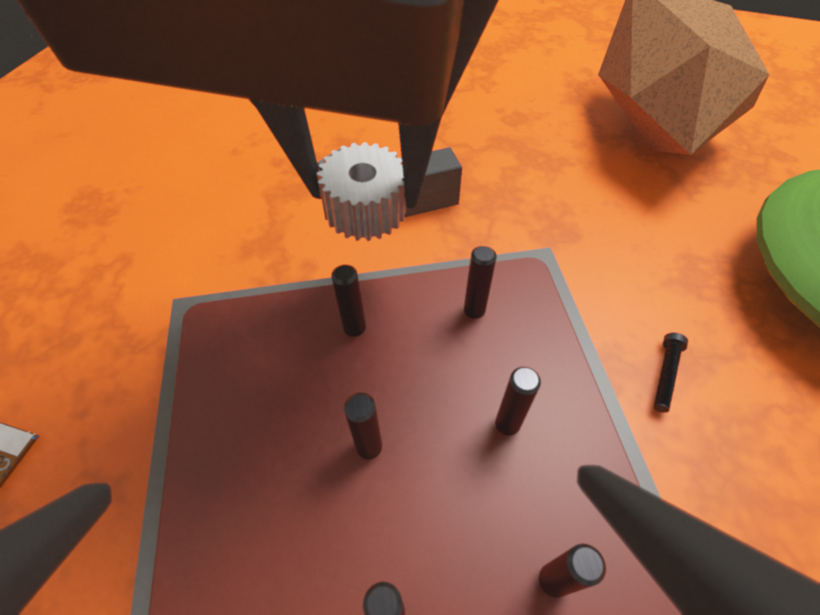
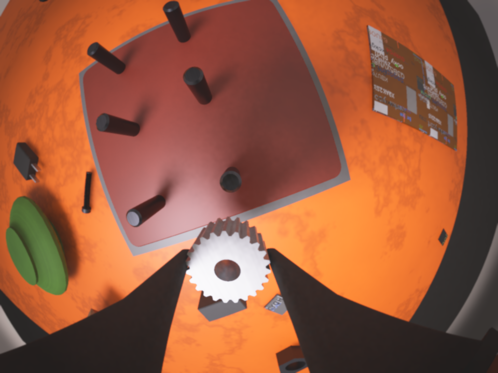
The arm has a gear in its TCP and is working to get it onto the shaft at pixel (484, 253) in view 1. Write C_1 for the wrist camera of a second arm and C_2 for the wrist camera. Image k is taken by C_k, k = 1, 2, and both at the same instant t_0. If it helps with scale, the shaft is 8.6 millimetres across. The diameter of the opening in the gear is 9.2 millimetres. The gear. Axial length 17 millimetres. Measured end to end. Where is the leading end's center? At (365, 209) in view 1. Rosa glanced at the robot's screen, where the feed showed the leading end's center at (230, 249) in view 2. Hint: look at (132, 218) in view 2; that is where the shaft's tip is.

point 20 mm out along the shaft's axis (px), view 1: (491, 208)
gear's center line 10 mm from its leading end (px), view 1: (363, 188)
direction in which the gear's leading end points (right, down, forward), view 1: [-0.03, 0.53, 0.85]
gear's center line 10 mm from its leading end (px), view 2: (228, 261)
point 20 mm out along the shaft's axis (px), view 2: (107, 235)
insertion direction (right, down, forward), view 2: [-0.07, -0.15, 0.99]
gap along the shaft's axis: 1.0 mm
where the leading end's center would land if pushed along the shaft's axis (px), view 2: (230, 248)
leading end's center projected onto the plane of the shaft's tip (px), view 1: (365, 211)
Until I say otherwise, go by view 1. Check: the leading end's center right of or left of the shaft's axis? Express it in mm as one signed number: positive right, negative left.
-40.8
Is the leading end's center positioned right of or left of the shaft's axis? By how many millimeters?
40.8 mm left
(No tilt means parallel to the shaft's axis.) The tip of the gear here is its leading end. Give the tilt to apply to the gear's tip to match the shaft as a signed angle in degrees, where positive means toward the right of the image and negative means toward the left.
+2°
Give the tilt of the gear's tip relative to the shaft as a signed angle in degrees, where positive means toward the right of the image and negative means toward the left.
-2°
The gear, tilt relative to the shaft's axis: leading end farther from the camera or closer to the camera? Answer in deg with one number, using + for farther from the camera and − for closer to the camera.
2
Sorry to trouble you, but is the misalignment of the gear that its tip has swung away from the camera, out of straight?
Yes
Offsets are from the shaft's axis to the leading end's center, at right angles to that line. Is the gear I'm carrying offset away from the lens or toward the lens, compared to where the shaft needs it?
It's offset away from the lens.
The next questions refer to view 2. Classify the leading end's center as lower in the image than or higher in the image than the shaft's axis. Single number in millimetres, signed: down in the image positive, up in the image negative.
12.5
